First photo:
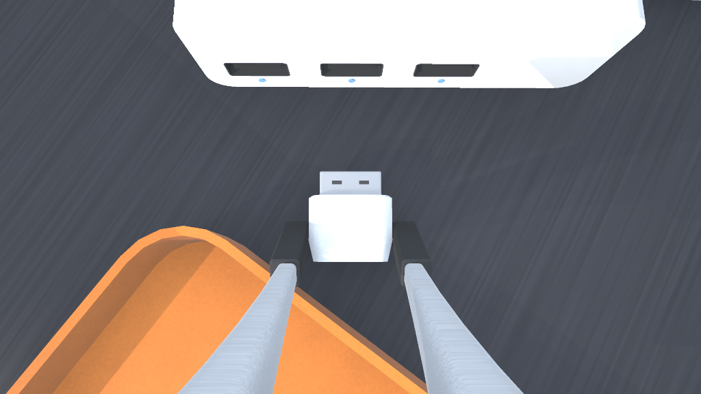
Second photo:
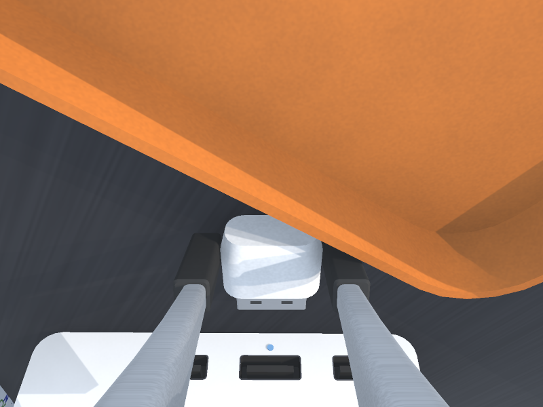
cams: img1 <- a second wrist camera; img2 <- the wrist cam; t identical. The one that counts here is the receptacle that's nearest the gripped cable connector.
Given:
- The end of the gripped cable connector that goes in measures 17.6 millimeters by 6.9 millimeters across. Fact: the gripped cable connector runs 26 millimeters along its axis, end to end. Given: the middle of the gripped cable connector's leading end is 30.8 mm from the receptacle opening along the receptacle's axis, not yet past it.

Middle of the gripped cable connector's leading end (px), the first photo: (350, 173)
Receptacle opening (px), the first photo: (351, 70)
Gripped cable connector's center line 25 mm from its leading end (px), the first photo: (350, 258)
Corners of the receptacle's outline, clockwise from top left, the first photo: (321, 63), (382, 64), (380, 75), (322, 75)
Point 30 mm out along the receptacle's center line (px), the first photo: (351, 167)
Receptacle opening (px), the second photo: (270, 367)
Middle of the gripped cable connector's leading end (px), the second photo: (271, 299)
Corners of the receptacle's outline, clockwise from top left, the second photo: (241, 356), (299, 356), (300, 379), (240, 378)
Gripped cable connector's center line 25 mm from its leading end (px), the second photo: (271, 232)
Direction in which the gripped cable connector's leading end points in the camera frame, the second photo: [0.00, 0.74, 0.67]
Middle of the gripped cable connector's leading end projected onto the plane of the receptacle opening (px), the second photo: (271, 354)
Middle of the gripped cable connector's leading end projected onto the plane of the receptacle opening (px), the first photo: (350, 76)

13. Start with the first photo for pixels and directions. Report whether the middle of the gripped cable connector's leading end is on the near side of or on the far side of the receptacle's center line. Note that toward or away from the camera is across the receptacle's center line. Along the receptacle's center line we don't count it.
Far side

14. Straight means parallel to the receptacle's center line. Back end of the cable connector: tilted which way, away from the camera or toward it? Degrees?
Away from the camera, 4.6°

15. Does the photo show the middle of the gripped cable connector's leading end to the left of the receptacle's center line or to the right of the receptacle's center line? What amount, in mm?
0 mm
